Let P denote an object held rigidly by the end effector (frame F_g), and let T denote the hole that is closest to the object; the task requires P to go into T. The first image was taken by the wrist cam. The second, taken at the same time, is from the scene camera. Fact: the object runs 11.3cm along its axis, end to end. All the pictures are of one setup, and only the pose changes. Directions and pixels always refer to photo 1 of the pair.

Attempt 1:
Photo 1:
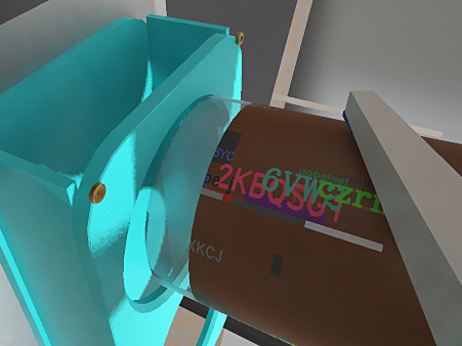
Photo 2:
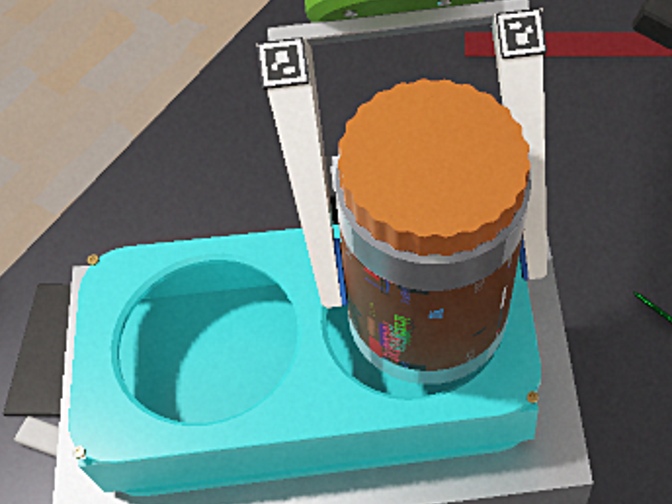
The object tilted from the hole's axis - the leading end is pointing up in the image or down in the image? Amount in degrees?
down, 2°
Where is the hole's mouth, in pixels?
[187, 201]

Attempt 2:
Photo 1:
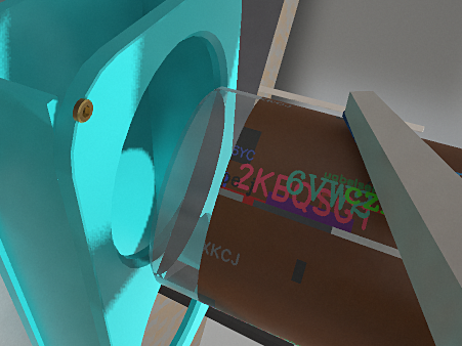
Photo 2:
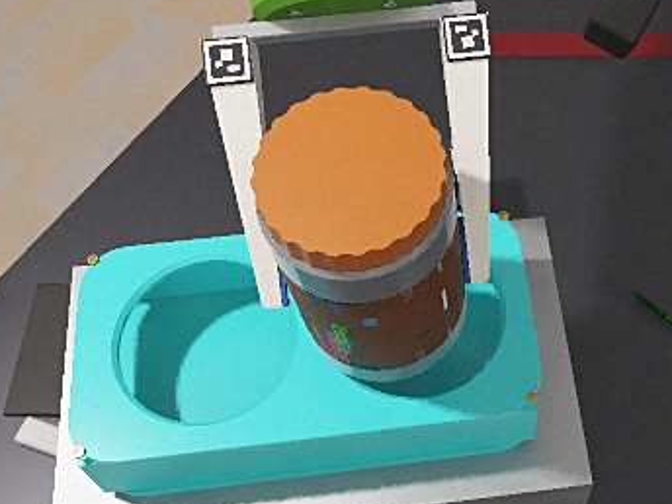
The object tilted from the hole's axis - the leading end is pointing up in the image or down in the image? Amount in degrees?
down, 1°
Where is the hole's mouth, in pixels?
[181, 149]
